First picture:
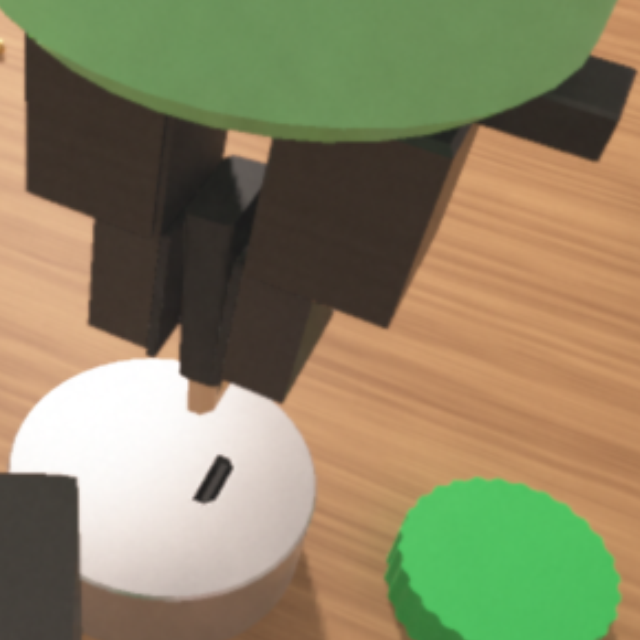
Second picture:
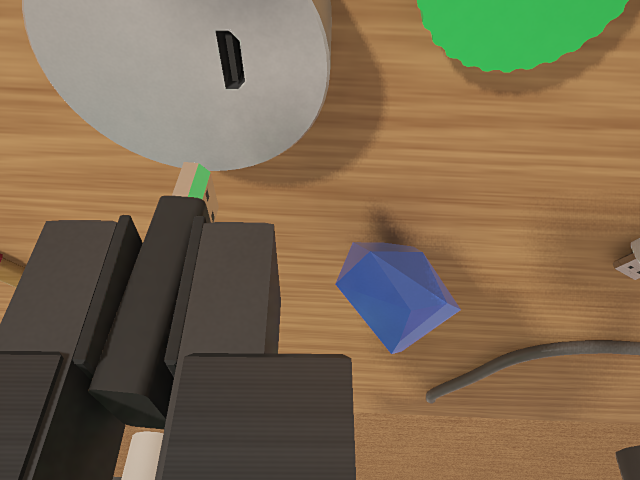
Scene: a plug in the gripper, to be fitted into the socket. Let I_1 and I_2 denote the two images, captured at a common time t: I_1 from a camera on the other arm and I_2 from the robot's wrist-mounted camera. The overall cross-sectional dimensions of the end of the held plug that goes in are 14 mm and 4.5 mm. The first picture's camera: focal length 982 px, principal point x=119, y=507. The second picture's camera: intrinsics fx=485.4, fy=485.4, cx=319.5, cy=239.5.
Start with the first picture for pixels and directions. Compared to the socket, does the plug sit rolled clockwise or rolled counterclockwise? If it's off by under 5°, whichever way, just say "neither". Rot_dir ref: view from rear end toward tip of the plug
neither

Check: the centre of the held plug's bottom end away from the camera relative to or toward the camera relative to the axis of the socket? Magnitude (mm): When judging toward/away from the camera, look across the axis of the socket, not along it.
Toward, 6 mm

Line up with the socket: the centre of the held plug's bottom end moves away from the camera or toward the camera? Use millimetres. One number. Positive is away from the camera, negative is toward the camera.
6

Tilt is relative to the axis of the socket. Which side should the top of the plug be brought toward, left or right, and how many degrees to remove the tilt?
Right, 3.3°
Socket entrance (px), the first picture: x=214, y=480
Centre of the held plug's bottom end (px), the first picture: x=213, y=390
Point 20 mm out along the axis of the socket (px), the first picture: x=226, y=415
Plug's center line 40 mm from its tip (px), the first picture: x=229, y=200
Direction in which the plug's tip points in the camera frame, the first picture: [0.02, 0.61, 0.79]
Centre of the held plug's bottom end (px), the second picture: x=203, y=188
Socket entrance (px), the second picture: x=231, y=61
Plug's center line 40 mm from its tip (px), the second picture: x=138, y=397
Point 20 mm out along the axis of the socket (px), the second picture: x=216, y=121
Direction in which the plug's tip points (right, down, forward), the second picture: [0.09, -0.80, 0.59]
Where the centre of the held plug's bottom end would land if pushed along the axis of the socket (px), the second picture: x=228, y=85
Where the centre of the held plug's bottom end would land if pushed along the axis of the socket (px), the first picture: x=195, y=498
